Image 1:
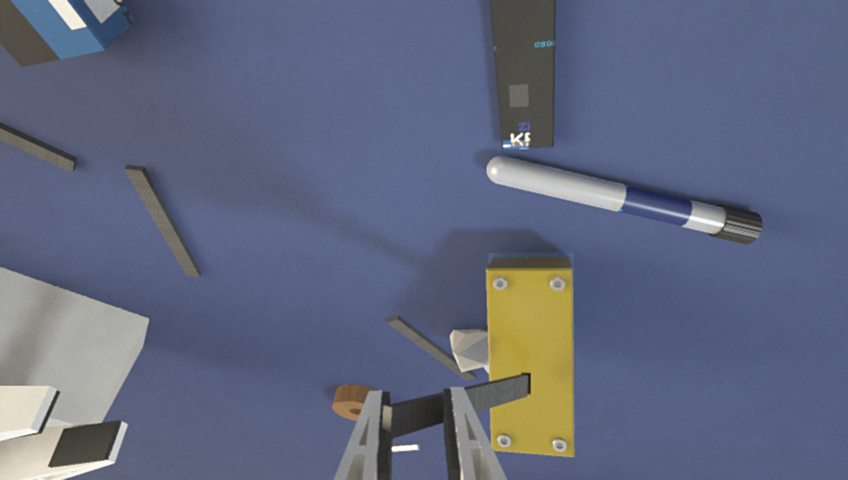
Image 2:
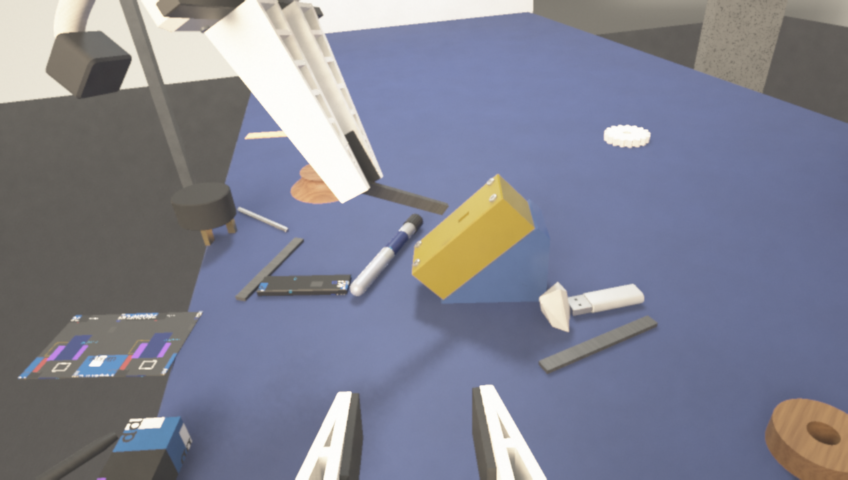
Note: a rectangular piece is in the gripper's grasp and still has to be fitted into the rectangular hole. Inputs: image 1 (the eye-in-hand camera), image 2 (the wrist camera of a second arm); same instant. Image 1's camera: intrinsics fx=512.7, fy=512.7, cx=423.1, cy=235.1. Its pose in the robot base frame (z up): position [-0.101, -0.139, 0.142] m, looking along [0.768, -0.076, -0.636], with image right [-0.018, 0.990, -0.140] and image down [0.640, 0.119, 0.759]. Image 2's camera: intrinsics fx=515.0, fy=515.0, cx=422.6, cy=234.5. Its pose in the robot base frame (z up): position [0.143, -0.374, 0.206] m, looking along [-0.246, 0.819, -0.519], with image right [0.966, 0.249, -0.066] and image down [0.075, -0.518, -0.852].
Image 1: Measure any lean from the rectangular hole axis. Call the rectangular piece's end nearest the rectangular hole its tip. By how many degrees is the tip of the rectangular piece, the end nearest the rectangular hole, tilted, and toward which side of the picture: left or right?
25° to the right
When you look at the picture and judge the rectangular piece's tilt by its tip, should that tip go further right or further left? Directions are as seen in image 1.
The tip should go further left.
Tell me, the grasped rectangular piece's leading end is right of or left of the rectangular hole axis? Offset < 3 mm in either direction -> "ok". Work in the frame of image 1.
ok
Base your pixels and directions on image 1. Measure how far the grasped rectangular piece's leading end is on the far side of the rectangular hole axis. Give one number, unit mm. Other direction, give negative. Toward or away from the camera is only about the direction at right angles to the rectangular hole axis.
-4
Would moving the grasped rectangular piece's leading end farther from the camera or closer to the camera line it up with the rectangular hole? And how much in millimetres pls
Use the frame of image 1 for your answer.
farther, 4 mm
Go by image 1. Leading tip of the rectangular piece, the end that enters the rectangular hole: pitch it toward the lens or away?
Toward the lens
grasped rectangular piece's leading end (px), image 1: [524, 385]
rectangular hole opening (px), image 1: [525, 383]
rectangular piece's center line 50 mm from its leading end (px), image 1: [446, 406]
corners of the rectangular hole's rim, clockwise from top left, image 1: [520, 372], [530, 372], [531, 394], [521, 393]
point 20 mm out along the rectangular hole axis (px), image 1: [523, 406]
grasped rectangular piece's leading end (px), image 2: [444, 209]
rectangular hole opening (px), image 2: [463, 217]
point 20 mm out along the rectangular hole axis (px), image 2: [440, 196]
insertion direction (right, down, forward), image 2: [0.72, 0.61, 0.33]
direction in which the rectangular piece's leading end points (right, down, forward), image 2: [0.81, 0.19, 0.55]
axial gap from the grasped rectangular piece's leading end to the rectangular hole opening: 12 mm
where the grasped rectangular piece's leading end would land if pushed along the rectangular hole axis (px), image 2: [458, 221]
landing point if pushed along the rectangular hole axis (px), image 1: [525, 373]
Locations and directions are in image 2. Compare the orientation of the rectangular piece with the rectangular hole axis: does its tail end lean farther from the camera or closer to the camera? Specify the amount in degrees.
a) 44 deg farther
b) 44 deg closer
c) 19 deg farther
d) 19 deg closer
d
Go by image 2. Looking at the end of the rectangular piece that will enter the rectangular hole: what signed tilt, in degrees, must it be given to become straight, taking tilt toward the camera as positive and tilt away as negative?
19°
